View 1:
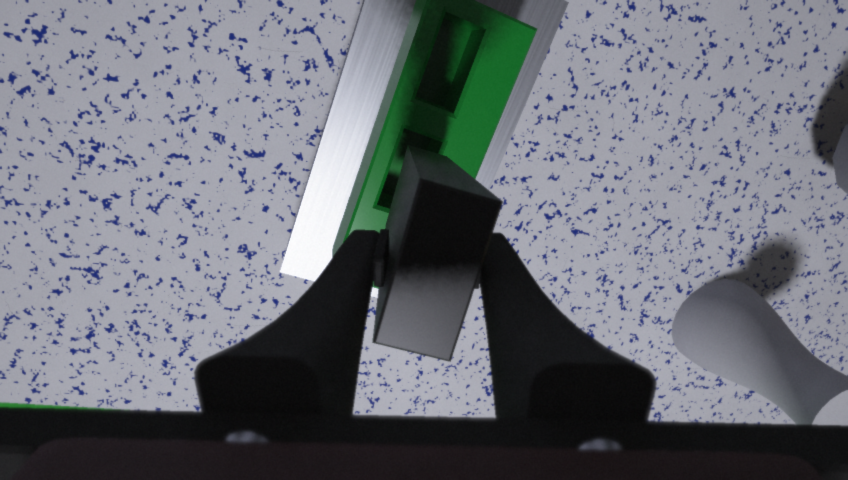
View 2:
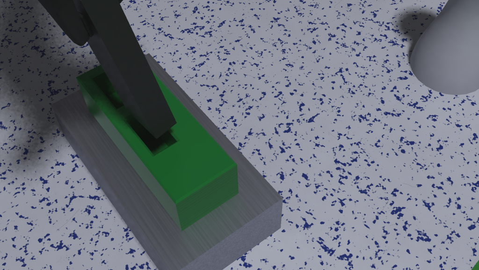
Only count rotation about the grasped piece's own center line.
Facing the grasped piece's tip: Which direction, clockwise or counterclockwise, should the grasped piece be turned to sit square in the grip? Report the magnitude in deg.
clockwise, 15.2°
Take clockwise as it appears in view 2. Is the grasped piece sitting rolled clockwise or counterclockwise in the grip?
clockwise
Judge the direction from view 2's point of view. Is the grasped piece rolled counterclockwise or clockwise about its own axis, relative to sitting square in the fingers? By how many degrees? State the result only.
clockwise, 15.2°
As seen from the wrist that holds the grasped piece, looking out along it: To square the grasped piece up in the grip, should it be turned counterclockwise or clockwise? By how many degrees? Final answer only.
counterclockwise, 15.2°
